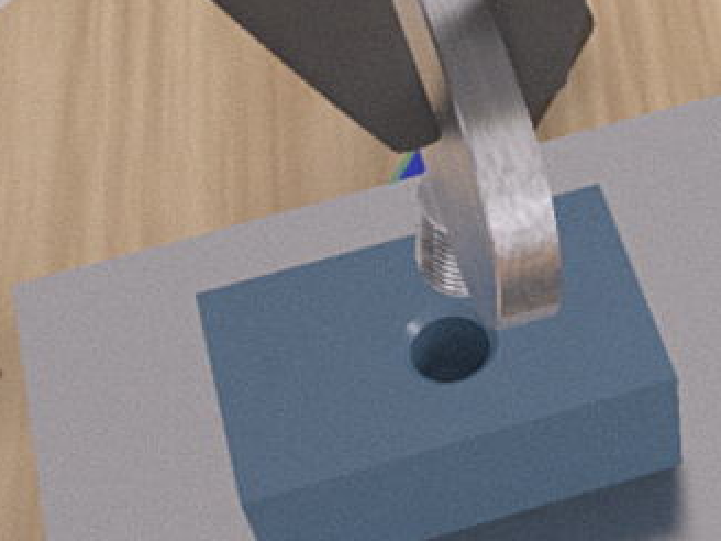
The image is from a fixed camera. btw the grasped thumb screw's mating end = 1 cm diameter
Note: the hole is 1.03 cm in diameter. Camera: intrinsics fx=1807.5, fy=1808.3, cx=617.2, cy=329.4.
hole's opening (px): (449, 344)
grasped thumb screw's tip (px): (460, 258)
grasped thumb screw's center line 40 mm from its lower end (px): (473, 71)
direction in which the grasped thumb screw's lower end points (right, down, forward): [-0.11, 0.38, 0.92]
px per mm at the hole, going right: 7.9
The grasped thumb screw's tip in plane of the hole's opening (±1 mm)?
no
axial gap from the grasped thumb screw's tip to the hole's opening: 29 mm
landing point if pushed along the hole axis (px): (491, 405)
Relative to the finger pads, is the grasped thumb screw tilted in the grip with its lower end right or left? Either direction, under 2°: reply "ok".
left
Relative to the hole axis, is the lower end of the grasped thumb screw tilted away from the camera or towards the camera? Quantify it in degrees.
away, 15°
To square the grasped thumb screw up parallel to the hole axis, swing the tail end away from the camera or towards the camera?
away
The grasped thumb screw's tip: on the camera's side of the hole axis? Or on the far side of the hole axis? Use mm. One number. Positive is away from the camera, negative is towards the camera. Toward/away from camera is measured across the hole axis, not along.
-11
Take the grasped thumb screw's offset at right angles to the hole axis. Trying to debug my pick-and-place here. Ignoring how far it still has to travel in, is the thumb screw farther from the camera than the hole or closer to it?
Closer
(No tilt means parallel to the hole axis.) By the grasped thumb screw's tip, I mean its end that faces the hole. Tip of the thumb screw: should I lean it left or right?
Right.
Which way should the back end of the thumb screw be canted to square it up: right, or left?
It should be canted left.
